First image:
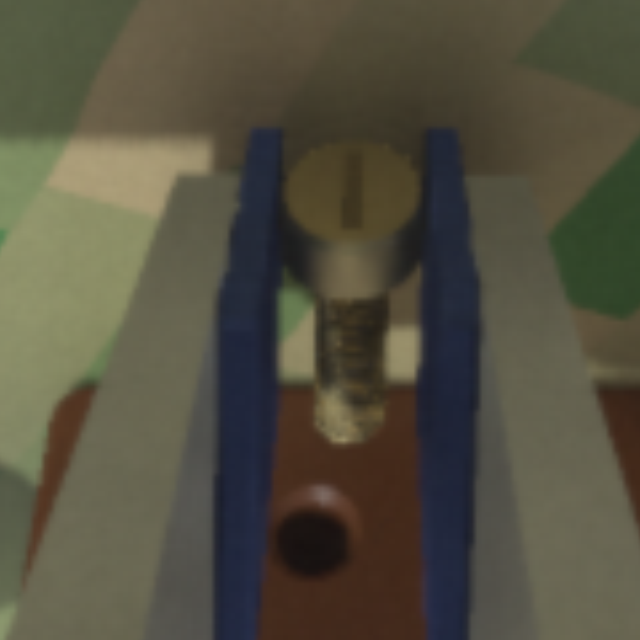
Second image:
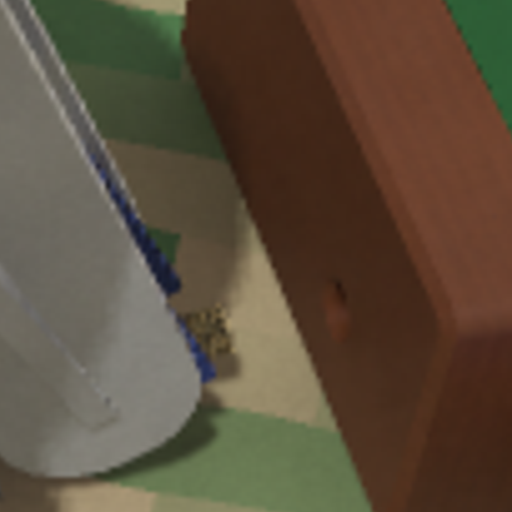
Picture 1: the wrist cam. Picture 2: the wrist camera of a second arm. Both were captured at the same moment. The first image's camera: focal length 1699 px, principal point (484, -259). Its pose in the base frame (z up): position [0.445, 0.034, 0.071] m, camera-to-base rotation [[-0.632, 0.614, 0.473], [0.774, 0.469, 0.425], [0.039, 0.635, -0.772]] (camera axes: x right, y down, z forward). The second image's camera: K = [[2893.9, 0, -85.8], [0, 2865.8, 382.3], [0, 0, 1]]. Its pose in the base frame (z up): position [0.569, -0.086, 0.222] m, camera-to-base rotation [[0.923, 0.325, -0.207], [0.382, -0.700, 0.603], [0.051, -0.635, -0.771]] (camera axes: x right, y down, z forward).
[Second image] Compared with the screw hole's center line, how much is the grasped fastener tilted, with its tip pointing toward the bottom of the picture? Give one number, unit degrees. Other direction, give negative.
-5
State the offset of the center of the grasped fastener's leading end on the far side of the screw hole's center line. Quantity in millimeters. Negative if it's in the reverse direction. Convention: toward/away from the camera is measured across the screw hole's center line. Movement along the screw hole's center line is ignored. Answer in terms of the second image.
4.3
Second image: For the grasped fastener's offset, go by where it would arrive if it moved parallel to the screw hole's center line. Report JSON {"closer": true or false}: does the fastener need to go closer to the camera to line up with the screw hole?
{"closer": true}
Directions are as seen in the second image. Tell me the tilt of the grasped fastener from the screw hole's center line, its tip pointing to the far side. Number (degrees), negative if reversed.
-5
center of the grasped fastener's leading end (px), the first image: (350, 414)
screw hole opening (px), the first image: (313, 533)
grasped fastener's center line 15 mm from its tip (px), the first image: (351, 269)
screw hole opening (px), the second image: (336, 310)
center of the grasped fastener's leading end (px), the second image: (226, 329)
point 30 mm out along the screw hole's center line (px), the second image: (37, 353)
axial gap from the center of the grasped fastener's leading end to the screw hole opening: 9.9 mm
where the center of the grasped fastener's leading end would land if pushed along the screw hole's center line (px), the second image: (322, 315)
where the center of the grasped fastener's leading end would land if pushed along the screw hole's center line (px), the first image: (348, 485)
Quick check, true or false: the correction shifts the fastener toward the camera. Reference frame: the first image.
True
